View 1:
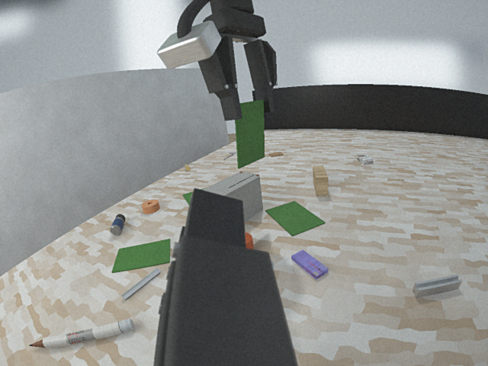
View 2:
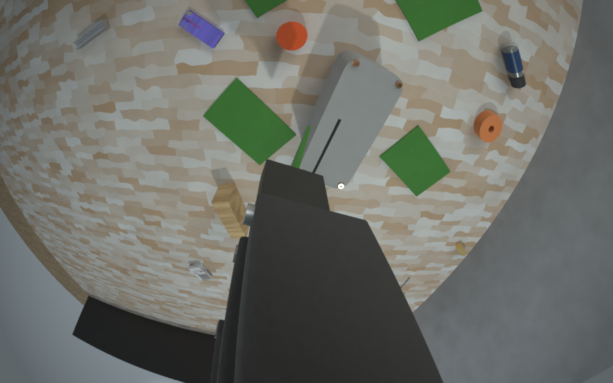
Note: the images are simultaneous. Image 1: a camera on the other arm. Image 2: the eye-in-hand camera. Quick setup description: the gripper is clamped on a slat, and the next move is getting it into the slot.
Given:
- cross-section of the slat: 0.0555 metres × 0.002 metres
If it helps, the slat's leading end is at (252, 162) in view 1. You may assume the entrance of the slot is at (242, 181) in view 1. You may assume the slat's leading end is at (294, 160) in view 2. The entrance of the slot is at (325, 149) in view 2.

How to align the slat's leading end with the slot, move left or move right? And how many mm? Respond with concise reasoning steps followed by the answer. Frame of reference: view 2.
Tip at (294, 160), slot at (325, 149)
Gap along the axis ≈ 30.9 mm
Pushed straight in, it lands at (296, 140)
Its miss has a component of 28.5 px left
Scale that way ≈ 1.28 px/mm
Offset = 28.5 / 1.28 = 22.3 mm
Answer: right, 22.3 mm
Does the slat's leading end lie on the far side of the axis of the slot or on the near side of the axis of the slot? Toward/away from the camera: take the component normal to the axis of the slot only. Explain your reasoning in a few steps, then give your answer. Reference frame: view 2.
View 2: tip at (294, 160), slot at (325, 149)
View 1: tip at (252, 162), slot at (242, 181)
Let g be the gap along the axis, d the offset away from view 2's camera, and s the offset to the right in view 2
s ≈ -22.3 mm
In view 2 it looks 5.7 mm out along the axis: 0.49 g + 0.87 d + 0.1 s = 5.7
In view 1 it looks 23.0 mm out along the axis: 0.93 g + 0.33 d + 0.14 s = 23.0
Solving: g = 31.1 mm, d = -8.4 mm
Answer: near side
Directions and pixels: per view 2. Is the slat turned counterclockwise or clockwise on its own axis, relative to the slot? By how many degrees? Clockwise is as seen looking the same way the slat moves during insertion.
0 deg
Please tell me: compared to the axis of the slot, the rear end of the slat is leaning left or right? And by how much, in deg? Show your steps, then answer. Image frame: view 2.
Tip at (294, 160)
10 mm back along its center line: (291, 168)
If it were straight, that would be at (293, 169)
The difference has a component of 1.6 px left
At about 1.57 px/mm, that's 1.6 / 1.57 = 1.0 mm
Its rear end leans asin(1.0 / 10) = 6° that way, so its tip points right
Answer: left, 6 deg
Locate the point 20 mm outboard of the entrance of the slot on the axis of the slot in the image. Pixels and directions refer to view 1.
(240, 168)
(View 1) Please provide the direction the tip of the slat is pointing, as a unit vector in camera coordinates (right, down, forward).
[0.05, 0.90, 0.43]
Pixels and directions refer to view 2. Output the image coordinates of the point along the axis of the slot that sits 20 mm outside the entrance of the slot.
(326, 162)
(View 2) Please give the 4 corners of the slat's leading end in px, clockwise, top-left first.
(307, 125), (310, 126), (283, 191), (280, 190)
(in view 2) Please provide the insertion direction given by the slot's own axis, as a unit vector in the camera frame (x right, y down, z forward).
[0.02, -0.63, 0.78]
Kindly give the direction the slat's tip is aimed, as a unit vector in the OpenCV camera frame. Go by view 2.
[0.12, -0.59, 0.80]
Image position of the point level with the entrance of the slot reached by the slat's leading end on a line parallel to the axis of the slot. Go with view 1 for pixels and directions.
(254, 183)
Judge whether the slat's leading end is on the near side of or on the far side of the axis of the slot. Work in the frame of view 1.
near side
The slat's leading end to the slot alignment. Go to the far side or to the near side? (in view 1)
far side
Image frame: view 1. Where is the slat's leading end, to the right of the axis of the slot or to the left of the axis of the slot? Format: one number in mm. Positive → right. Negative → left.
17.6
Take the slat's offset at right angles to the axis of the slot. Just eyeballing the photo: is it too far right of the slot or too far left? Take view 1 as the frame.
It's too far right.
